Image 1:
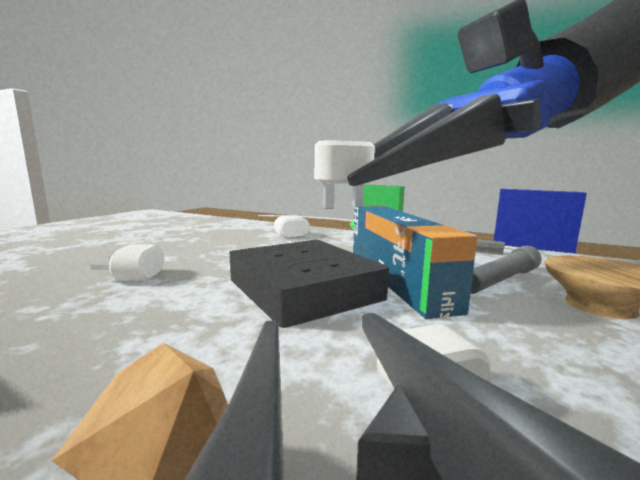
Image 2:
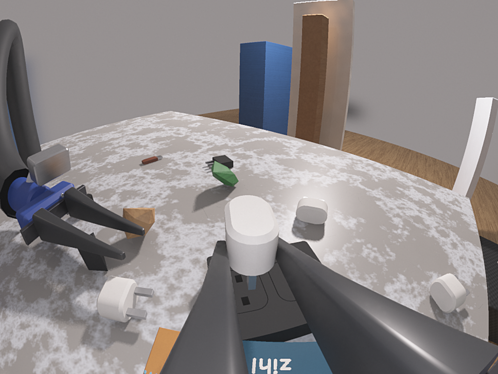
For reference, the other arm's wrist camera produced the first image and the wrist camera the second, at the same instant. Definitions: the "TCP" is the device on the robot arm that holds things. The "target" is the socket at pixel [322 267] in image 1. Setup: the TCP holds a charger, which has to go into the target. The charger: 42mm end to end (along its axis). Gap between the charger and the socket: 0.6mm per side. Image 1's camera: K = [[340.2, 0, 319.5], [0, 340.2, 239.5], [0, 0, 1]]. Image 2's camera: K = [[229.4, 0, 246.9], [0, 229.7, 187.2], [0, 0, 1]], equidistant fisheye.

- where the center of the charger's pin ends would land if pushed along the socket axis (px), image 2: (246, 306)
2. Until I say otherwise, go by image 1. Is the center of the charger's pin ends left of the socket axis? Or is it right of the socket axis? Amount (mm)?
13.2 mm right
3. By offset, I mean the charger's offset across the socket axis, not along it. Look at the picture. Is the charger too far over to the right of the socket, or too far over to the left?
right
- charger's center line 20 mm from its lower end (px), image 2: (249, 246)
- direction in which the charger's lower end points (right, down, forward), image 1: [-0.01, 0.97, 0.23]
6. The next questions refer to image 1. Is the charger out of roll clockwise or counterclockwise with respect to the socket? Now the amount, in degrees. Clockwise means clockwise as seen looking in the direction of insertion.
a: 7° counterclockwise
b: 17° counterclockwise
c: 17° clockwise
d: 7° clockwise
d
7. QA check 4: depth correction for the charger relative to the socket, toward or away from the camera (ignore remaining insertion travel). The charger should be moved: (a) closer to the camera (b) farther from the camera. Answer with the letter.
a
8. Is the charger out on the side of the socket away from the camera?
Yes
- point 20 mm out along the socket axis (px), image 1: (322, 238)
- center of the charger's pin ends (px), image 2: (248, 271)
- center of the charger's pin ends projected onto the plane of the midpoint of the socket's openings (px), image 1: (341, 264)
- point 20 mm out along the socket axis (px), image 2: (242, 272)
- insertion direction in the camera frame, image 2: [-0.02, 0.88, 0.47]
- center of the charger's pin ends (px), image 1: (343, 207)
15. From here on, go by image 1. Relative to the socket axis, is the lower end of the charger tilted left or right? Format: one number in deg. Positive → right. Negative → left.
0
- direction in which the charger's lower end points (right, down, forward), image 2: [-0.02, 0.88, 0.47]
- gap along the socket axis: 39.0 mm
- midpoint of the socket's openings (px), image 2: (241, 289)
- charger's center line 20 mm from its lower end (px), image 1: (344, 177)
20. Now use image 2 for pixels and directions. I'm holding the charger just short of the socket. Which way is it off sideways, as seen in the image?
Right.
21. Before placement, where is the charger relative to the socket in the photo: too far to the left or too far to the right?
It's too far to the right.
